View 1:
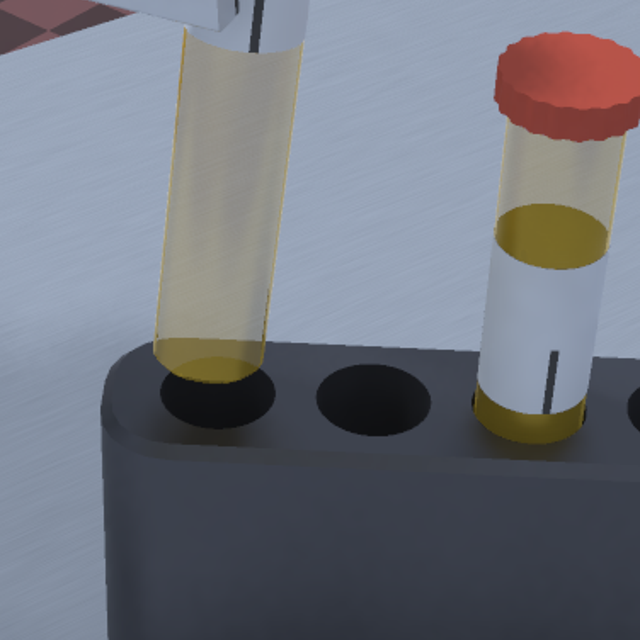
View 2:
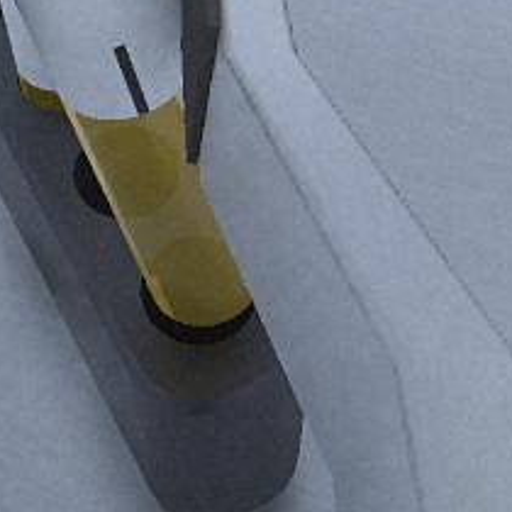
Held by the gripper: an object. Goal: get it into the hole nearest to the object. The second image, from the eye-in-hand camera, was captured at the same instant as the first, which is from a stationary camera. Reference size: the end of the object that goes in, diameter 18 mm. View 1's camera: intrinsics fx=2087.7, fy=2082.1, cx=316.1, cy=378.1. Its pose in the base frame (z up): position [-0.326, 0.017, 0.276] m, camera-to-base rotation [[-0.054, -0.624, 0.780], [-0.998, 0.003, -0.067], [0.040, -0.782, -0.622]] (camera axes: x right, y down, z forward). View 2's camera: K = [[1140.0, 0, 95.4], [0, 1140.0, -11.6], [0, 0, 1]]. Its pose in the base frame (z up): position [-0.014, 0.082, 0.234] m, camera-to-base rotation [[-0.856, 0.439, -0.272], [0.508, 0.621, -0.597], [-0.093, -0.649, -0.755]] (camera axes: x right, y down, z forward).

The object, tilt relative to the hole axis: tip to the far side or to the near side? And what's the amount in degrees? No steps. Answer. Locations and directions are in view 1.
7° to the near side

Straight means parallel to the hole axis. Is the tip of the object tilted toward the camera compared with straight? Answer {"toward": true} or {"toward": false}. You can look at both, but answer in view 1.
{"toward": true}

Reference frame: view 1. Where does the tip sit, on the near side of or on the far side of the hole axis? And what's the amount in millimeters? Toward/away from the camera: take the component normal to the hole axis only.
0.5 mm to the near side
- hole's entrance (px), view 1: (217, 392)
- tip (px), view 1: (207, 357)
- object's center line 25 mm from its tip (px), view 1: (223, 220)
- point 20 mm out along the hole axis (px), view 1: (219, 294)
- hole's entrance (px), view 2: (198, 289)
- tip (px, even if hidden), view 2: (205, 274)
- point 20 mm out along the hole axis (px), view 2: (195, 229)
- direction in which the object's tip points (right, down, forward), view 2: [0.25, 0.64, 0.73]
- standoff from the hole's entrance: 7.7 mm
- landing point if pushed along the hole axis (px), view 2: (206, 296)
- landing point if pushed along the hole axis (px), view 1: (207, 393)

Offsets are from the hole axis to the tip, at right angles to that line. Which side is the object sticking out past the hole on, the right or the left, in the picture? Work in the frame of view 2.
right
